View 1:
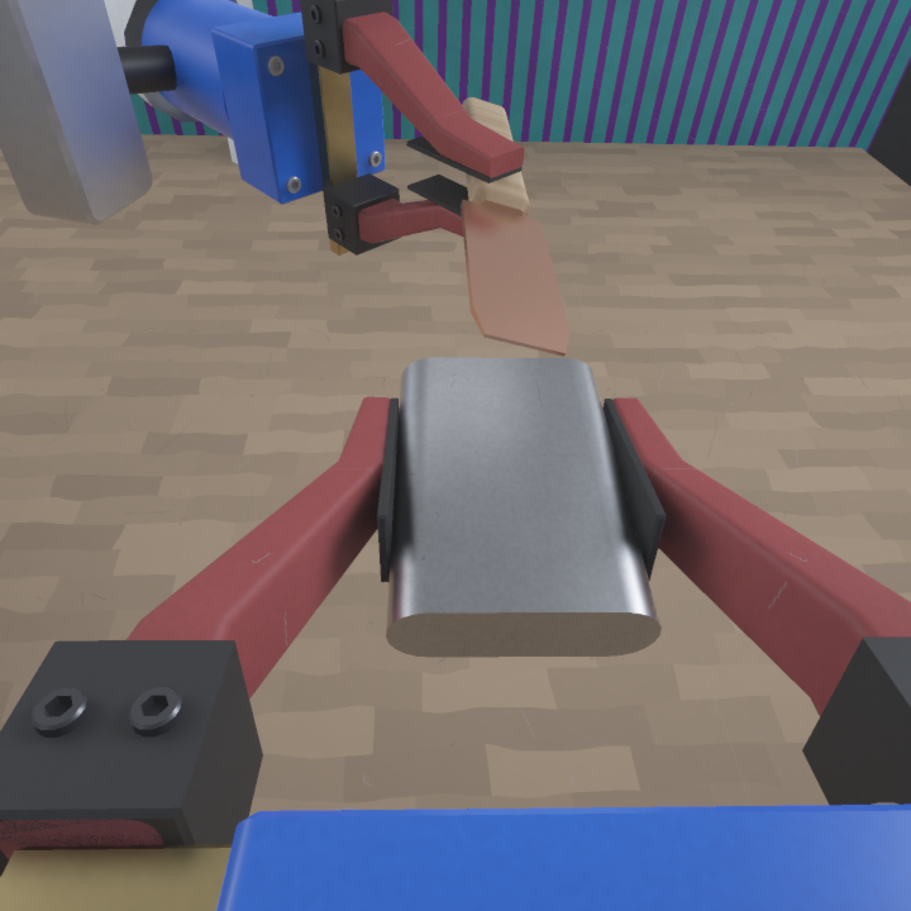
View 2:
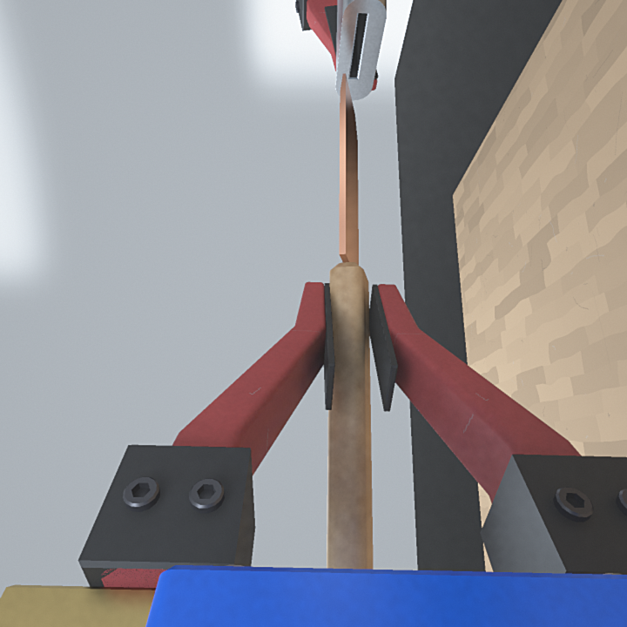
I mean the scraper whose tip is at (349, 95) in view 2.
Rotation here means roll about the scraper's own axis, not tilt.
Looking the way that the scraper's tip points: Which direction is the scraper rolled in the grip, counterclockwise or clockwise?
counterclockwise
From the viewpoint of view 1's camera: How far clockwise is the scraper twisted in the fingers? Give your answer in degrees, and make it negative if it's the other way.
16
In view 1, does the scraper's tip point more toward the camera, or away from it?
toward
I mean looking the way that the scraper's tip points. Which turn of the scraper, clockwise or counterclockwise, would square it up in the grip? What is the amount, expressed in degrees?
clockwise, 16°
